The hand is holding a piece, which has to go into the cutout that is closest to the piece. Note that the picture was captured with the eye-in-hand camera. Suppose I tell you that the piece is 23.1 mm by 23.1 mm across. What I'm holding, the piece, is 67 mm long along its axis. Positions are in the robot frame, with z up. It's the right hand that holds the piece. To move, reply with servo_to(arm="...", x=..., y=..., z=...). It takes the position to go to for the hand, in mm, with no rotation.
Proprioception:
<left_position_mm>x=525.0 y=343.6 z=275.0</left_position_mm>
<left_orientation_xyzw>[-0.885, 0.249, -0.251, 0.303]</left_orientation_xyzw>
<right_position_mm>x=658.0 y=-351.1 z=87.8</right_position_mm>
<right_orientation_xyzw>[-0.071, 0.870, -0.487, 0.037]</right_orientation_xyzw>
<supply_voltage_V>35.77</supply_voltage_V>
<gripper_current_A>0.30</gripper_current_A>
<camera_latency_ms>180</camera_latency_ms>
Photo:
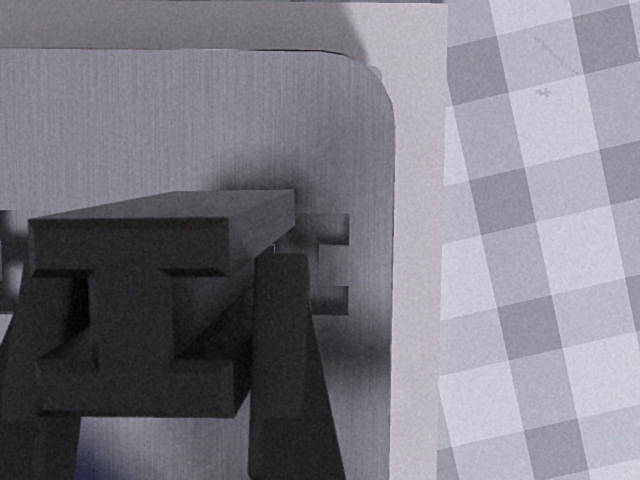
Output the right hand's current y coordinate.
-351.1 mm
